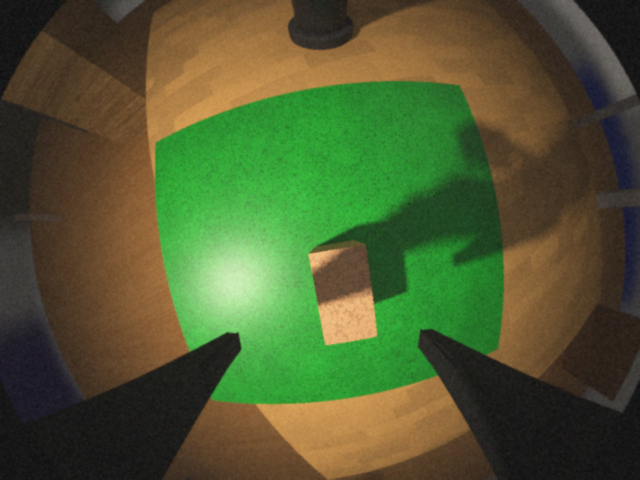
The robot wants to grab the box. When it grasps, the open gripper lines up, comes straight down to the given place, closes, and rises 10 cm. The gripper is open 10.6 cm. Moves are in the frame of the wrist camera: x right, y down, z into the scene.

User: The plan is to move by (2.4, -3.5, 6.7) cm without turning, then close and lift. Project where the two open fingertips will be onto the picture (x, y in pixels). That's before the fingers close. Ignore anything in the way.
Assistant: (292, 270) and (414, 266)

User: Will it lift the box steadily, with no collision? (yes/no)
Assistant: yes

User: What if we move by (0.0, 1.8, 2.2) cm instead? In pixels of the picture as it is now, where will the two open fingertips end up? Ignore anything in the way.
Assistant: (253, 350) and (403, 348)

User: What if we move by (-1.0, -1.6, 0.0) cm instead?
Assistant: (223, 314) and (406, 314)

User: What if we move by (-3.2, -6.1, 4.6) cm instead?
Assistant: (219, 239) and (356, 235)

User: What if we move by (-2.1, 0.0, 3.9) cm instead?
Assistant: (231, 317) and (370, 319)
